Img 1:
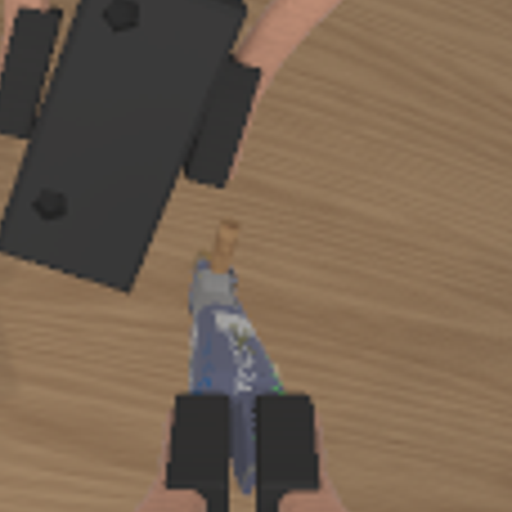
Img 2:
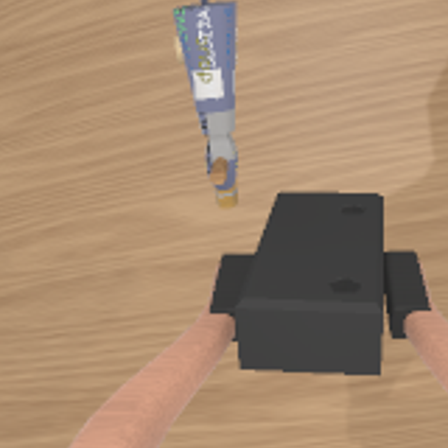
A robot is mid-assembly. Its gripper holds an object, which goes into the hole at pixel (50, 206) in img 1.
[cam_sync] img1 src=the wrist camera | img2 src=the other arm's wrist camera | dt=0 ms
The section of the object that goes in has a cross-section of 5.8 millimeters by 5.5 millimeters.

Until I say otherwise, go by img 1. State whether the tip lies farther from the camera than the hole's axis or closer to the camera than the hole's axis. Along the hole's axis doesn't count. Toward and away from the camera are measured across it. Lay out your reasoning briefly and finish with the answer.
Img 1: tip at (206, 261), hole at (50, 206)
Img 2: tip at (227, 205), hole at (352, 209)
Let g be the gap along the axis, d the offset away from img 1's camera, and s the offset to the right in img 1
s ≈ 30.3 mm
In img 1 it looks 4.2 mm out along the axis: 0.4 g + 0.9 d - 0.16 s = 4.2
In img 2 it looks 0.9 mm out along the axis: 0.92 g + 0.37 d - 0.1 s = 0.9
Solving: g = 0.3 mm, d = 9.9 mm
Answer: Farther

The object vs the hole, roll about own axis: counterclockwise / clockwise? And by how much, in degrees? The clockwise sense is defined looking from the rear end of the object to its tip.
Hard to tell from this view: somewhere between 14° clockwise and 24° counterclockwise. A closer look or another angle would help.

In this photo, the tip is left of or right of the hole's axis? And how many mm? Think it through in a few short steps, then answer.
Tip at (206, 261), hole at (50, 206)
Gap along the axis ≈ 0.3 mm
Pushed straight in, it lands at (205, 260)
Its miss has a component of 158.4 px right
Scale that way ≈ 5.23 px/mm
Offset = 158.4 / 5.23 = 30.3 mm
Answer: Right, 30.3 mm

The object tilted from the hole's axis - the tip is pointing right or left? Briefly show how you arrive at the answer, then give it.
Tip at (206, 261)
50 mm back along its center line: (235, 410)
If it were straight, that would be at (219, 401)
The difference has a component of 16.7 px right
At about 6.4 px/mm, that's 16.7 / 6.4 = 2.6 mm
Its rear end leans asin(2.6 / 50) = 3° that way, so its tip points left
Answer: Left
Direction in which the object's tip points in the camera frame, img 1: [-0.11, -0.59, 0.80]
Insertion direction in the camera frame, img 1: [-0.06, -0.56, 0.83]
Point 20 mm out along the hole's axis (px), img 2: (353, 132)
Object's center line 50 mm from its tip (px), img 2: (205, 8)
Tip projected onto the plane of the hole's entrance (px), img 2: (227, 206)
